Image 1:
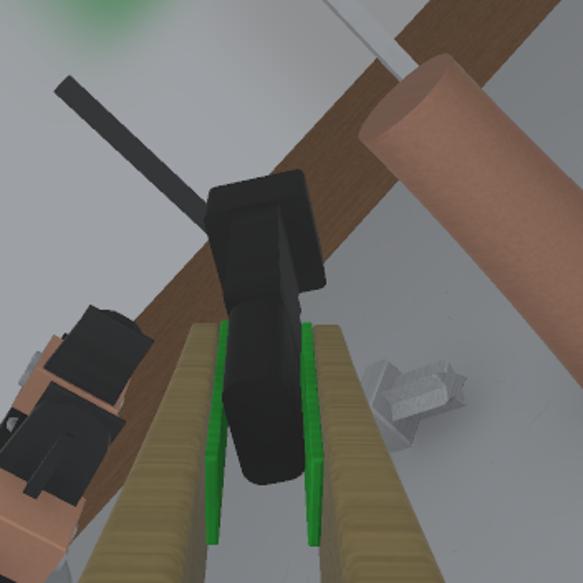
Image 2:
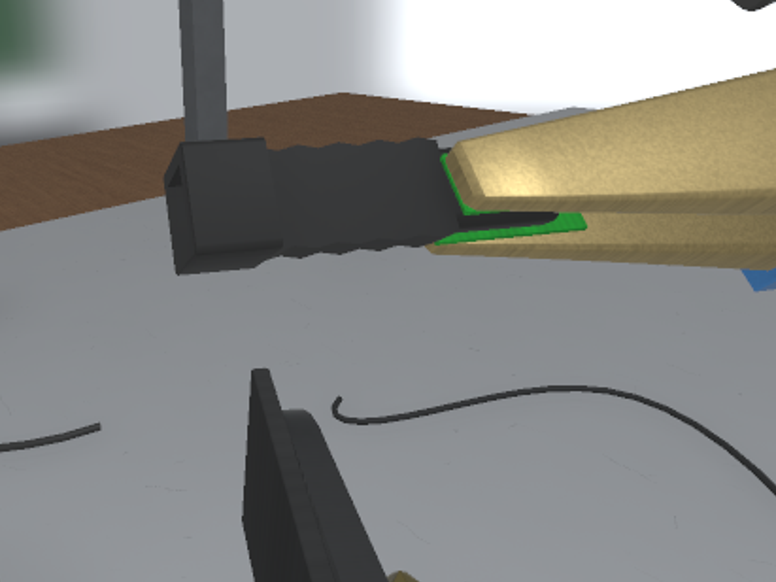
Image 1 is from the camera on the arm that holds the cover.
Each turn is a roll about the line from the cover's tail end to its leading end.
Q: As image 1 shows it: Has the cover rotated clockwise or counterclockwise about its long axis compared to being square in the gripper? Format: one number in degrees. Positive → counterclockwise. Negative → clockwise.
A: 13.6
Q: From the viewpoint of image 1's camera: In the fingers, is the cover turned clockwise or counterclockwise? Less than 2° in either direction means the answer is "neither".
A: Counterclockwise
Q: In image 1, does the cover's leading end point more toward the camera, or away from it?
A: Away
